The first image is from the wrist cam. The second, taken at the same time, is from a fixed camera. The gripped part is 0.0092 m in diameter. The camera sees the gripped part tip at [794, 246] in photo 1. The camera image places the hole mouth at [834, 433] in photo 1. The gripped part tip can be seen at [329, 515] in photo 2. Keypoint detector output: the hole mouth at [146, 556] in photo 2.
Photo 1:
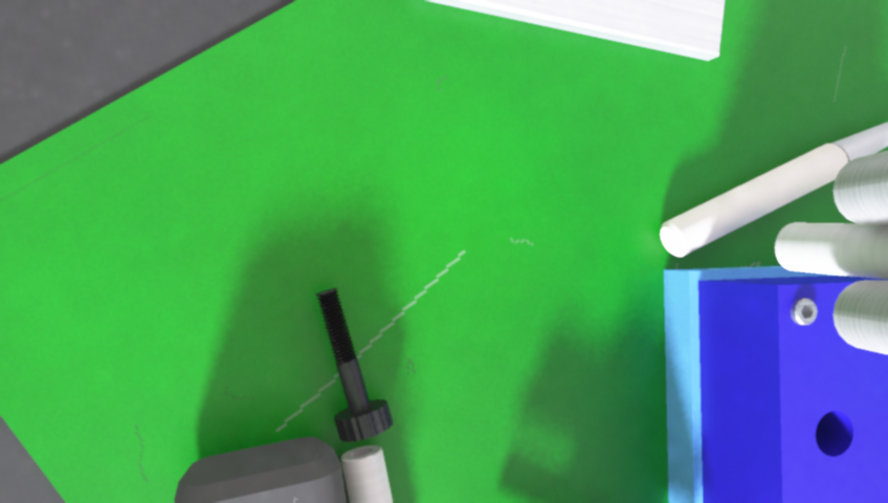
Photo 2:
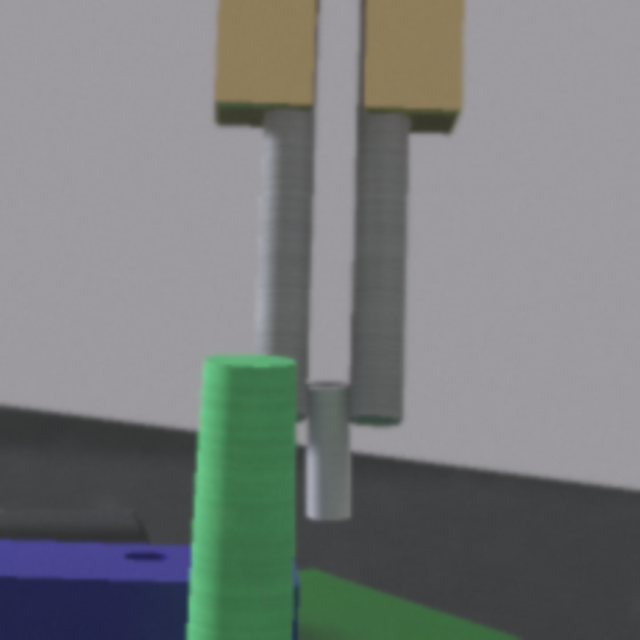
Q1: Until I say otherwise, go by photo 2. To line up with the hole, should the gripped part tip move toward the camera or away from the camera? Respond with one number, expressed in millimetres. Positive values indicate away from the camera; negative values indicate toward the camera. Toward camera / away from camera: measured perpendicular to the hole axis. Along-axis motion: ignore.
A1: -15.7

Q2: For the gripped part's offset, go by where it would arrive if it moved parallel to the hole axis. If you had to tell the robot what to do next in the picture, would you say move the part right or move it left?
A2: I'd say move it left.

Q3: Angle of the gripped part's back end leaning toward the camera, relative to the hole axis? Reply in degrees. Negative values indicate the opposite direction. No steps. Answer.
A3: +2

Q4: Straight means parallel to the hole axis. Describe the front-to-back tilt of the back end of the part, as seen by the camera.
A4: Leaning toward the camera

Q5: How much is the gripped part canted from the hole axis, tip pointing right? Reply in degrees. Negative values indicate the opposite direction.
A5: +3

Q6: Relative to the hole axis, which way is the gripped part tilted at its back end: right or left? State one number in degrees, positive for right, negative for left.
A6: -3
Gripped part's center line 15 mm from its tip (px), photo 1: [858, 250]
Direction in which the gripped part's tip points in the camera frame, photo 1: [-0.29, -0.05, 0.95]
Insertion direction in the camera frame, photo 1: [-0.26, 0.00, 0.97]
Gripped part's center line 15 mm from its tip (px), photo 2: [328, 446]
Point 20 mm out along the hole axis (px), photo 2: [149, 460]
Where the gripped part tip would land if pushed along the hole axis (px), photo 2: [328, 548]
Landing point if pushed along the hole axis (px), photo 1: [770, 246]

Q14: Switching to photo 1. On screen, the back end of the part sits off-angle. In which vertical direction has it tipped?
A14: Down

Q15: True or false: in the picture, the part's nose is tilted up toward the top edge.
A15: True
